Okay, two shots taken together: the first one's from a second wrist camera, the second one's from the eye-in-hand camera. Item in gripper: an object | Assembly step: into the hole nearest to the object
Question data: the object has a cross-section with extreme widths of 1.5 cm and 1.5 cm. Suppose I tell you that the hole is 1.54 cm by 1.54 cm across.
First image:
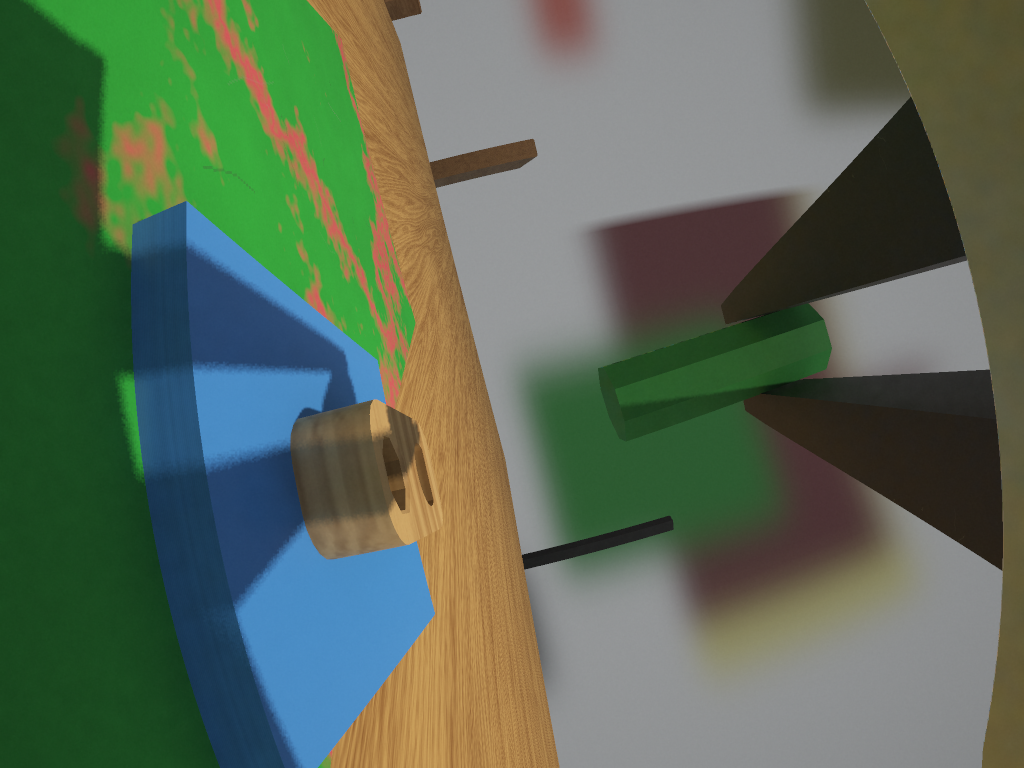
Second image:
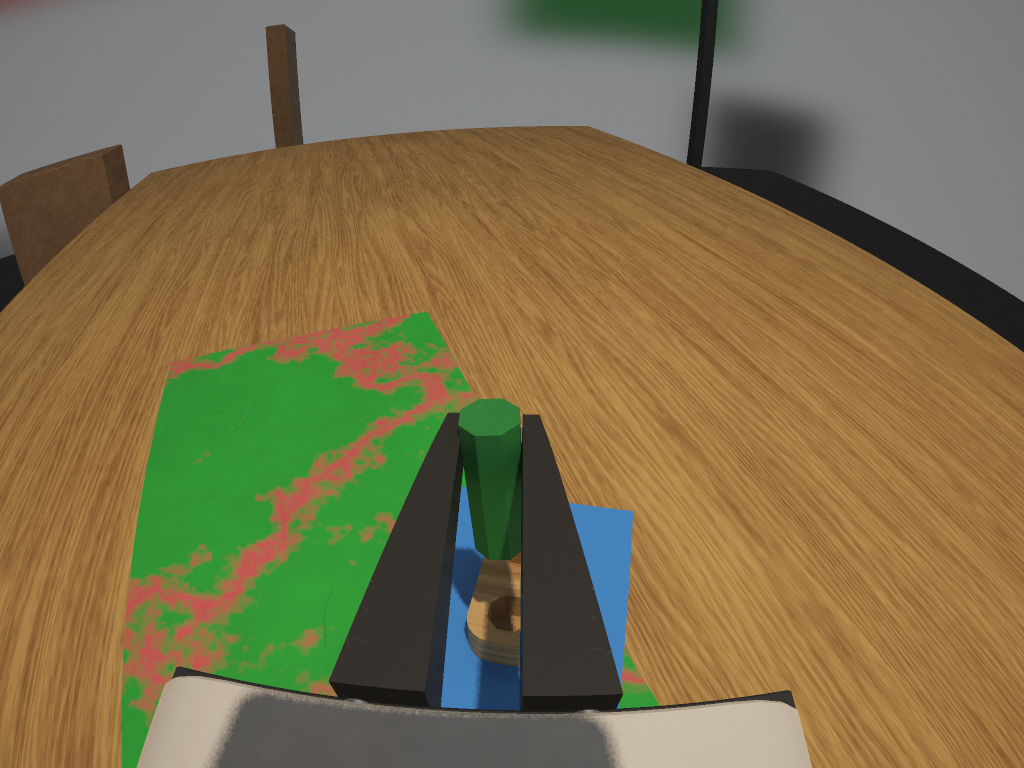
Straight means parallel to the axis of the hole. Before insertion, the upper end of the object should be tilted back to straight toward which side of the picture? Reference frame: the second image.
Right
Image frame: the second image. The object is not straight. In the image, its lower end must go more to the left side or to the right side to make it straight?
left
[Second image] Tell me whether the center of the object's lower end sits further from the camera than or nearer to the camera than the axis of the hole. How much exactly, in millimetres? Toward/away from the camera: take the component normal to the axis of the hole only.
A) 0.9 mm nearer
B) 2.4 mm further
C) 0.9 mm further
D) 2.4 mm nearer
D
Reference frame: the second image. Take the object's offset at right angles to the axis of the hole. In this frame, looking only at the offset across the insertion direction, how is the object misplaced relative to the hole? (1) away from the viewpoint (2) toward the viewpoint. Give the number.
2
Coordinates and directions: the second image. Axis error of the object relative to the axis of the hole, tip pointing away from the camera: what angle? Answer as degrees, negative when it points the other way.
-1
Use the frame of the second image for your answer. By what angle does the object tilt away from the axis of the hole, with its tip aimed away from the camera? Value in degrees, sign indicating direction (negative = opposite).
-1
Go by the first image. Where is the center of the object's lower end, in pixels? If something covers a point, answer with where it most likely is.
(611, 404)
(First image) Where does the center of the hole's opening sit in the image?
(397, 472)
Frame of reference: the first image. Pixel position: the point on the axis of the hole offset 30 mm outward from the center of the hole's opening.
(541, 437)
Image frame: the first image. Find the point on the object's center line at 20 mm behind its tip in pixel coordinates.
(702, 373)
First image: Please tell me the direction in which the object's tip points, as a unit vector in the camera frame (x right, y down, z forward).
[-0.95, 0.30, -0.02]
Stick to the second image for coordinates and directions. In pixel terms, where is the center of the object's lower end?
(500, 540)
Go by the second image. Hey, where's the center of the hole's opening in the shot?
(509, 611)
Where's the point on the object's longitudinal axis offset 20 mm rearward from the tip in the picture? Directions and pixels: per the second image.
(496, 494)
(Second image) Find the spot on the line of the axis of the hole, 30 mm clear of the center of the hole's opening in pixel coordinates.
(510, 564)
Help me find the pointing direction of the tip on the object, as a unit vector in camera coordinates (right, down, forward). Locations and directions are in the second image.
[0.04, 0.83, 0.56]
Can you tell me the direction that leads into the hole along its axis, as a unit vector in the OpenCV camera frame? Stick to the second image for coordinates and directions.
[-0.02, 0.82, 0.57]
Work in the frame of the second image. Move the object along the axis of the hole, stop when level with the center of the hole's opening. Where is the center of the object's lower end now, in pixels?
(500, 617)
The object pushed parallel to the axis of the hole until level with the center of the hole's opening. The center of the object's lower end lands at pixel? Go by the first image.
(390, 458)
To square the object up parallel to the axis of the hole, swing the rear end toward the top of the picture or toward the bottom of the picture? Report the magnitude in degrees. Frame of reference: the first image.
4 degrees down
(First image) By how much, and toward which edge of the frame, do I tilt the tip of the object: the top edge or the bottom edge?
4° toward the top edge
